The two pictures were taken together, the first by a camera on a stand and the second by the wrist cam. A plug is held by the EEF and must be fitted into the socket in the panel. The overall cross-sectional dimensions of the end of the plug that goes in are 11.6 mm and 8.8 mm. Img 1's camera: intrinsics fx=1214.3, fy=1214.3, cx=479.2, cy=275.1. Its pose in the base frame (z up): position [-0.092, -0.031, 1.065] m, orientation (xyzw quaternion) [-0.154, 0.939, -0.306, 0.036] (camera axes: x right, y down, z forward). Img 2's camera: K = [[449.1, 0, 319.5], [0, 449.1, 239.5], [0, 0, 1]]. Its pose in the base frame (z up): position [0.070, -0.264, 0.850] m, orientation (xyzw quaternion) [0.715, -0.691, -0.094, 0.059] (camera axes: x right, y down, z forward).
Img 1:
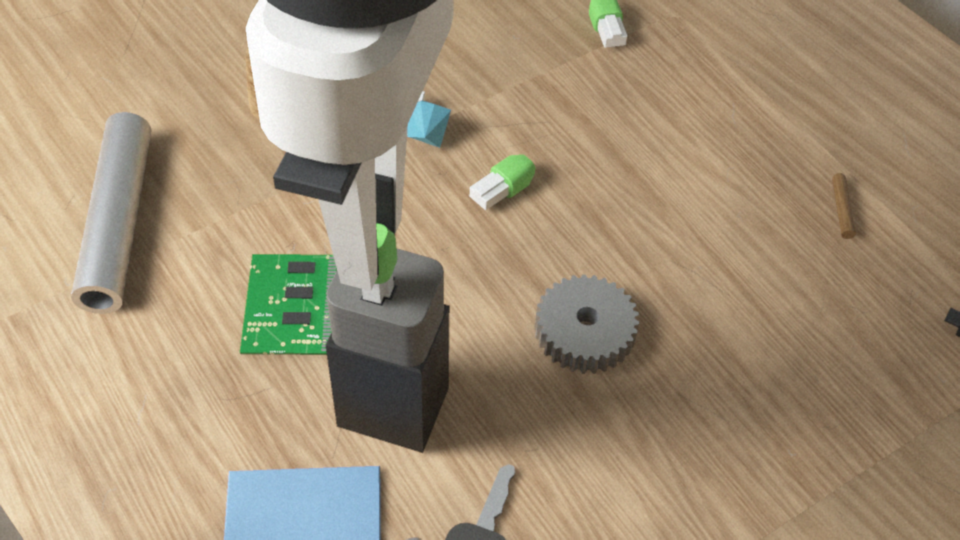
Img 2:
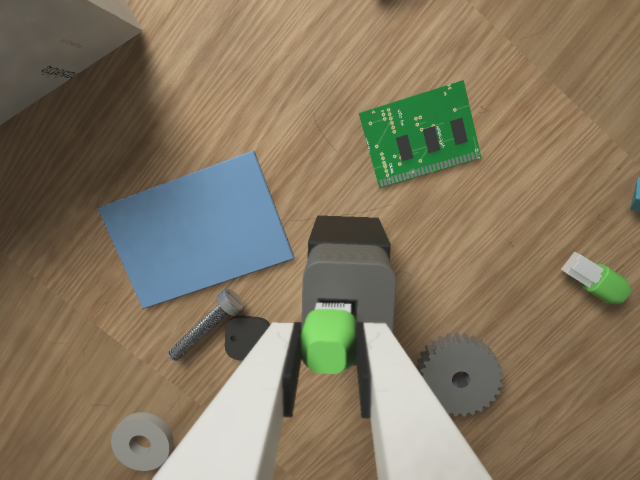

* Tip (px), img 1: (377, 288)
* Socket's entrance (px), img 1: (377, 288)
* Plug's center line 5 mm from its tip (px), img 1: (376, 281)
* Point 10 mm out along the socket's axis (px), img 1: (376, 272)
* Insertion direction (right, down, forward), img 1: [-0.03, 0.59, 0.81]
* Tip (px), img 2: (333, 312)
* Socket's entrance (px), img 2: (337, 310)
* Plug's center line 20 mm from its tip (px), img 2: (329, 337)
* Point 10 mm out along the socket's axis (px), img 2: (336, 322)
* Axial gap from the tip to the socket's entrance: 1 mm
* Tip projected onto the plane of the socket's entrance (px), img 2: (333, 310)
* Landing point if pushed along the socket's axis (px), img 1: (377, 290)
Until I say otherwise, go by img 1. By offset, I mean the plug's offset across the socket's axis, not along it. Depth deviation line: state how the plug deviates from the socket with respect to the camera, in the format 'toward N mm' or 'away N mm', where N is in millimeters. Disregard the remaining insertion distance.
toward 1 mm
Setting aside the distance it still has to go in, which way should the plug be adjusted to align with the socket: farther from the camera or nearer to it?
Farther
